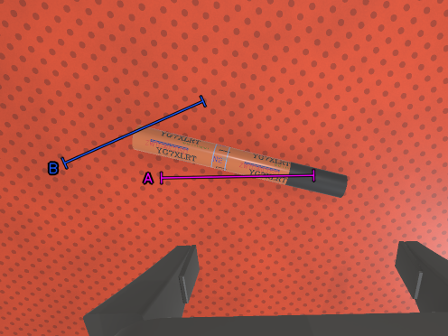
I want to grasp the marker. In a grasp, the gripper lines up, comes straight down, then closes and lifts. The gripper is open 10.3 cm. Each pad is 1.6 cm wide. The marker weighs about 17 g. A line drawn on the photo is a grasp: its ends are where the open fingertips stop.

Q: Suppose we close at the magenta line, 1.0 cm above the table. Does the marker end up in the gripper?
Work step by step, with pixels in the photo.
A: Open fingertips: (161, 177) and (313, 175)
Way in: a finger hits the marker at (315, 184).
Answer: No
